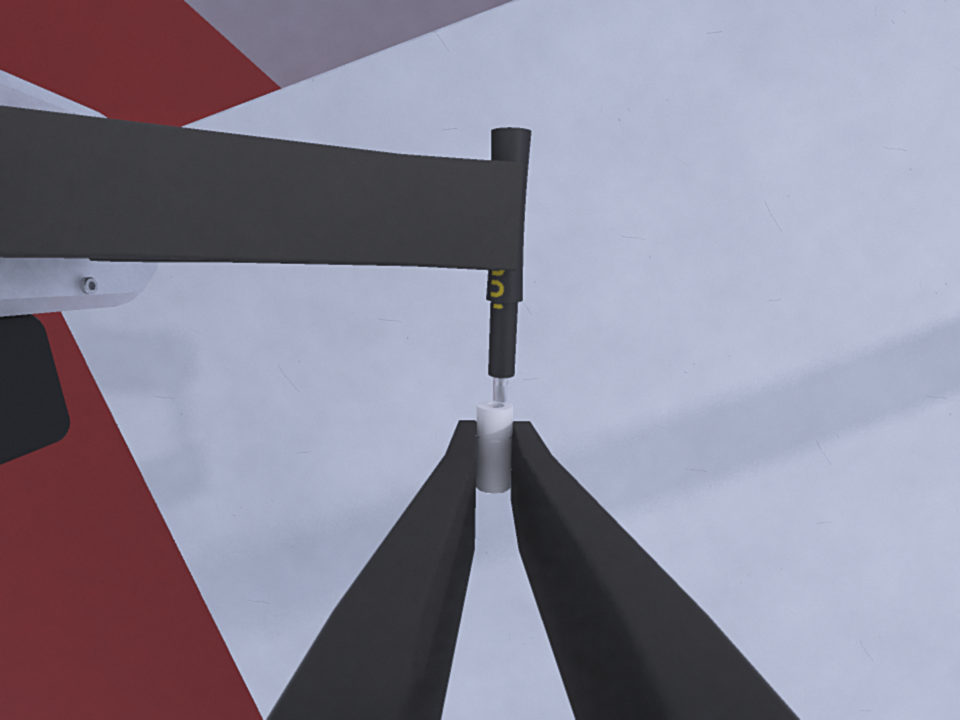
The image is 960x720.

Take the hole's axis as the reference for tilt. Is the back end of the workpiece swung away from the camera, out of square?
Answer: No

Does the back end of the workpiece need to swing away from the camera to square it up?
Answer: Yes

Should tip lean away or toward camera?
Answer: toward

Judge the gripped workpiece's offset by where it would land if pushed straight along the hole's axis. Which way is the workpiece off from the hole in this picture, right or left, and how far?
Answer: Right, 1 mm

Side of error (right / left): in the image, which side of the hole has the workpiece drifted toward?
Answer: Right

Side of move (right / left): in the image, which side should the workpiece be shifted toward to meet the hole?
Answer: Left
